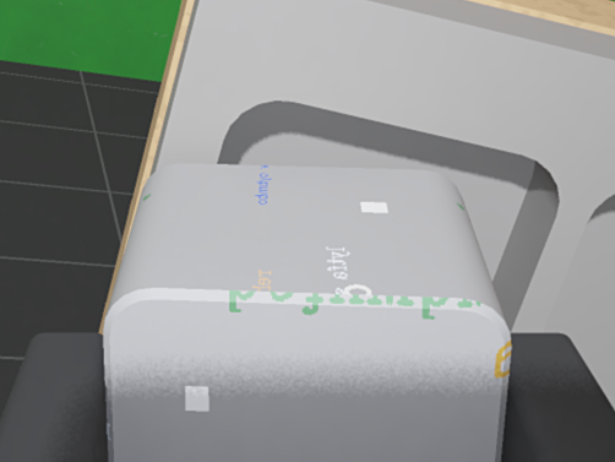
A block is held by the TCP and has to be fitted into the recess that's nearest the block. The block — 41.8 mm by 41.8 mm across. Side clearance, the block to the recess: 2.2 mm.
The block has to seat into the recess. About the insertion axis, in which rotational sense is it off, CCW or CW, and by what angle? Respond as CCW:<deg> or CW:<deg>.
CCW:14
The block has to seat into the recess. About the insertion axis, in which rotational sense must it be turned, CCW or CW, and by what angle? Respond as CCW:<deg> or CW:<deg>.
CW:14
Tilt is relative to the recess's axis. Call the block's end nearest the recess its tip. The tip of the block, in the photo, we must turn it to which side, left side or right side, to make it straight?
left
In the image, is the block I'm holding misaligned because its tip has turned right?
Yes
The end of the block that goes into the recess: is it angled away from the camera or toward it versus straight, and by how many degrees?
Away from the camera, 2°
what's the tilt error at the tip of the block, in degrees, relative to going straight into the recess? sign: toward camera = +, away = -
-2°
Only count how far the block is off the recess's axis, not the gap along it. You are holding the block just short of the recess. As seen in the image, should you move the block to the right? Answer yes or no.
Yes
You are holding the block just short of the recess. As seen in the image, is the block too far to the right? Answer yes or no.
No
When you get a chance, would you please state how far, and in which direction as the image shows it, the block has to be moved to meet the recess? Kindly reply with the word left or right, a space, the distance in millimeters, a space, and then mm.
right 8.8 mm
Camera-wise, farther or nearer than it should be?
Farther
